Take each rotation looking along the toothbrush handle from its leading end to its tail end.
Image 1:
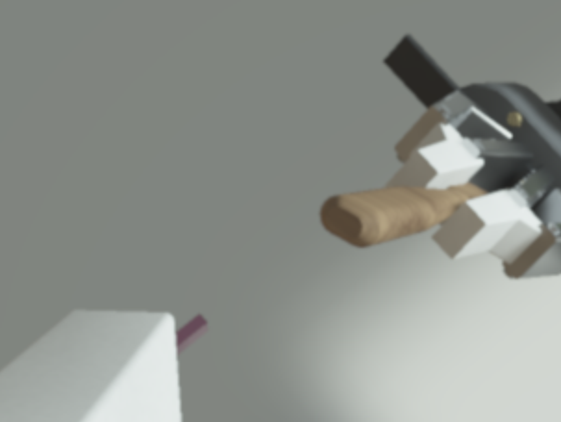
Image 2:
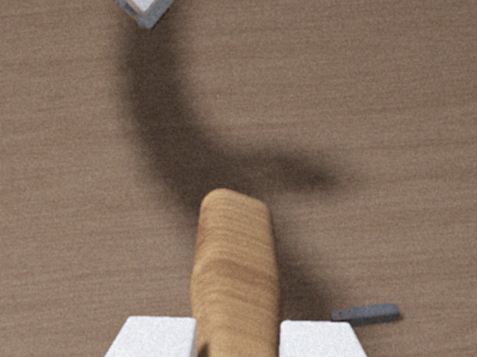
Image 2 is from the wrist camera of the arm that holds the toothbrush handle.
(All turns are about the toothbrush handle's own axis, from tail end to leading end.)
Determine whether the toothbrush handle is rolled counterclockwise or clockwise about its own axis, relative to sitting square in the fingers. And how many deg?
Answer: counterclockwise, 18.5 degrees

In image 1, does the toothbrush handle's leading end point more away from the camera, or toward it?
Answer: toward

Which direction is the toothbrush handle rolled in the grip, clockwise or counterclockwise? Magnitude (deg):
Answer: counterclockwise, 18.5 degrees
